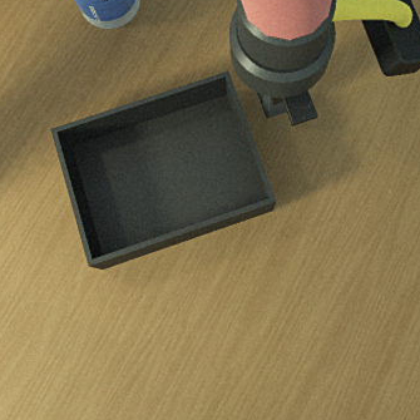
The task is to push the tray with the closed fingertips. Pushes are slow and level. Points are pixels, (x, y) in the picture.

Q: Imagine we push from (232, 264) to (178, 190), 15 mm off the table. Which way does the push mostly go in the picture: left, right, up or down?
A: up

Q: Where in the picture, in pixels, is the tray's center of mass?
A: (166, 172)

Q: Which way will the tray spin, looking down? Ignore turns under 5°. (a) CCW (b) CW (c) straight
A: c
